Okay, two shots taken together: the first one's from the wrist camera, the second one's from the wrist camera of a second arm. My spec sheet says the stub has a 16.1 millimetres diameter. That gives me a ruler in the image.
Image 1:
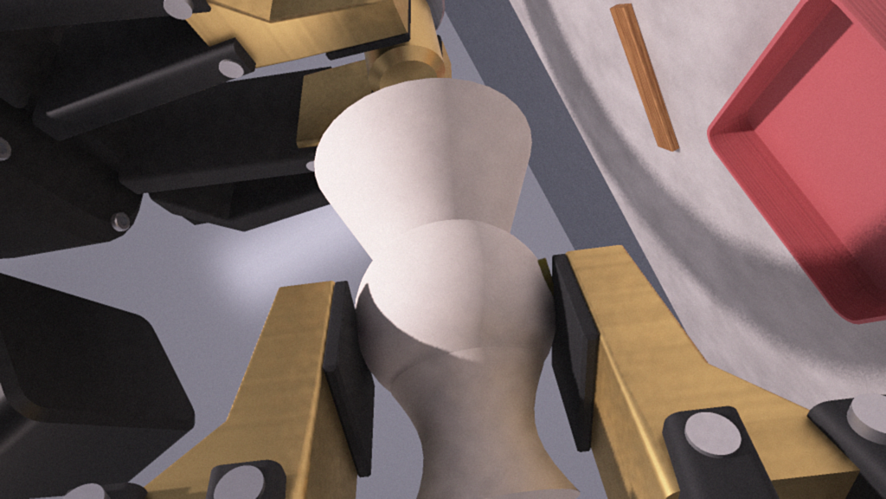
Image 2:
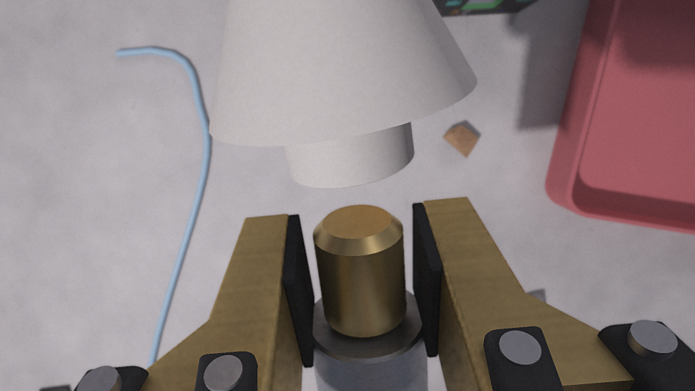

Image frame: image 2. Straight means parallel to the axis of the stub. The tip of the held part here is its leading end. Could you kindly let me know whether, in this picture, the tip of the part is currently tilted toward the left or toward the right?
The tip is tilted toward the right.
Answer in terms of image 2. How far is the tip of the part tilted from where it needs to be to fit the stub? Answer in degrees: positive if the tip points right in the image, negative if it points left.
+5°
